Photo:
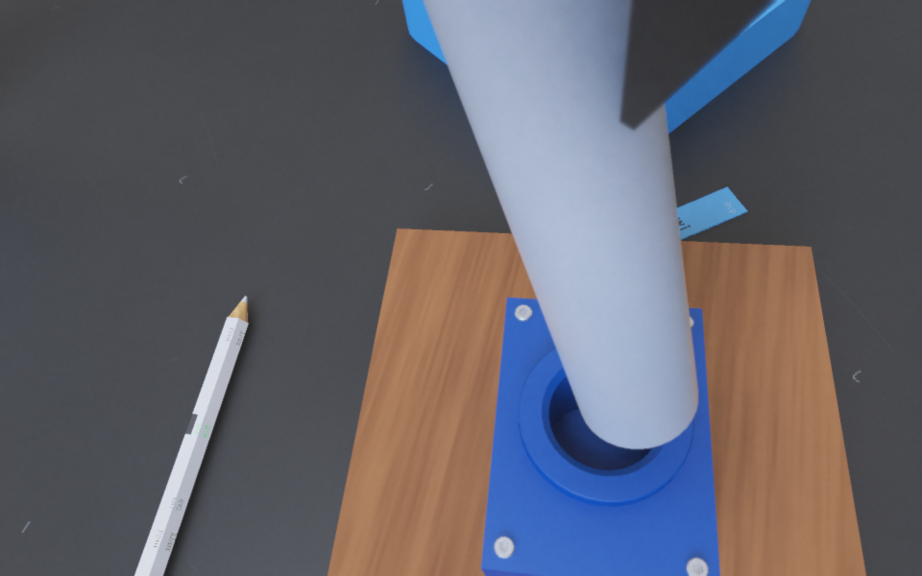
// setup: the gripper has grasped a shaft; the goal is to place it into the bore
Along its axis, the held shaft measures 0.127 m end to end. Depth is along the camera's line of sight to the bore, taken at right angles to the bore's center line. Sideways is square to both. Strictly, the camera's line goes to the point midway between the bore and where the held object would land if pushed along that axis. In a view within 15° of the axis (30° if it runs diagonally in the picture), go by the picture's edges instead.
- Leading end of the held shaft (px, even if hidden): (637, 399)
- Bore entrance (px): (604, 412)
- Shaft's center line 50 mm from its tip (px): (605, 269)
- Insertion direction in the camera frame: [0.10, 0.49, 0.87]
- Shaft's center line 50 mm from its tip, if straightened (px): (675, 306)
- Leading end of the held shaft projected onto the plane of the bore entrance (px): (631, 415)

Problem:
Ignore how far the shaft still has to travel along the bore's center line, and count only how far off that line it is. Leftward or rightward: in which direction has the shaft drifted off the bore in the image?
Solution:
Rightward

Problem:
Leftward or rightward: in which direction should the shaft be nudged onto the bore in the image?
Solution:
Leftward

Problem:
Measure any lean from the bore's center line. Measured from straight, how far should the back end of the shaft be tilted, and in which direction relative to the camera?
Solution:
5°, toward the camera

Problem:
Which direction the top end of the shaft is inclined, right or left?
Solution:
It is inclined to the left.

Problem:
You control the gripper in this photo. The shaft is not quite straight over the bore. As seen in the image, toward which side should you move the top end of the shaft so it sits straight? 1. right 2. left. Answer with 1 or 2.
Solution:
1
